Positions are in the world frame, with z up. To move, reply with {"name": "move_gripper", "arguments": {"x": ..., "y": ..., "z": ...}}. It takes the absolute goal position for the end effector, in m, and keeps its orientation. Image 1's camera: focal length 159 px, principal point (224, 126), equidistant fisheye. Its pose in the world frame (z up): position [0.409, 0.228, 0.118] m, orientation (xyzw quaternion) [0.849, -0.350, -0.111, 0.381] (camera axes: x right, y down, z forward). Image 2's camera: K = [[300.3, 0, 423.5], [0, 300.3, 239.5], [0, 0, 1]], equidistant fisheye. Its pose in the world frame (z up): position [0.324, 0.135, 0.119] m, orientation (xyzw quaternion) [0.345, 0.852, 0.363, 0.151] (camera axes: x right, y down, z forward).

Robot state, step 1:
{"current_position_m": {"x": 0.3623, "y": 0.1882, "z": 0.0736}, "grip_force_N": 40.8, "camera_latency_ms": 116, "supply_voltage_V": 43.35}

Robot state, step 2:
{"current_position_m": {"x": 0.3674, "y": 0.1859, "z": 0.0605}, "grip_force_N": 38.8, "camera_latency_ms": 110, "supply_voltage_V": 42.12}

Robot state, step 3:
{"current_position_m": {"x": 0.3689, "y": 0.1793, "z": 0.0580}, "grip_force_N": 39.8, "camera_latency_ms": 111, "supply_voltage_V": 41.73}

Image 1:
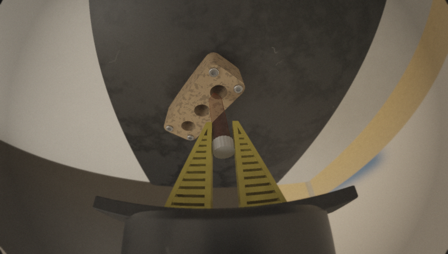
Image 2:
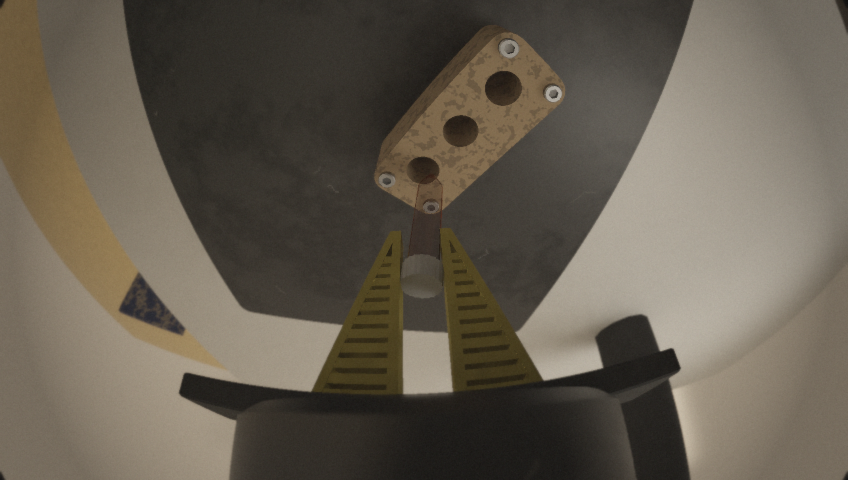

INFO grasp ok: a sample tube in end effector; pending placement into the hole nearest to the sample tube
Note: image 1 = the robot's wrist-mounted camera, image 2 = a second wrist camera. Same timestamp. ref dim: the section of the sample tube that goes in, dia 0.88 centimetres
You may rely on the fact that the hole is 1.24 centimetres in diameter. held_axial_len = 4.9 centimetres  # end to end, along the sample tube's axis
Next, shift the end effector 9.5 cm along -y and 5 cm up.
{"name": "move_gripper", "arguments": {"x": 0.3689, "y": 0.0843, "z": 0.1080}}
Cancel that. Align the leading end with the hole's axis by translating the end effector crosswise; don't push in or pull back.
{"name": "move_gripper", "arguments": {"x": 0.3708, "y": 0.1767, "z": 0.0580}}
